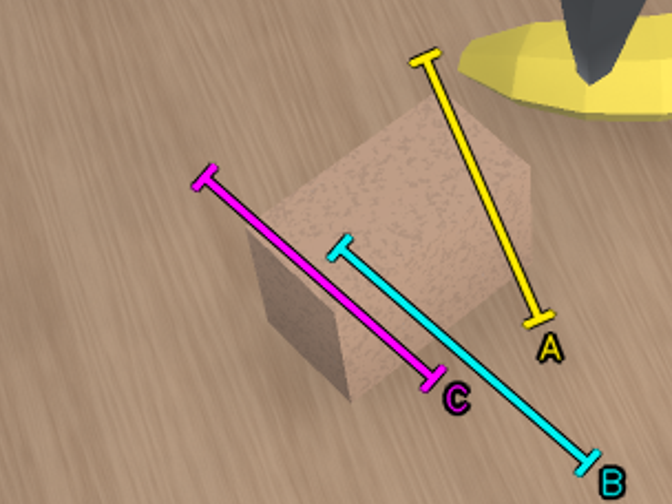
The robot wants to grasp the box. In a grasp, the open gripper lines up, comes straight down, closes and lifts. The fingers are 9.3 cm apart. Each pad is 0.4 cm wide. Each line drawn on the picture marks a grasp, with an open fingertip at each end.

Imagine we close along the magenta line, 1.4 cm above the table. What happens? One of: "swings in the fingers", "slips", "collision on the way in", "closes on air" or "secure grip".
secure grip
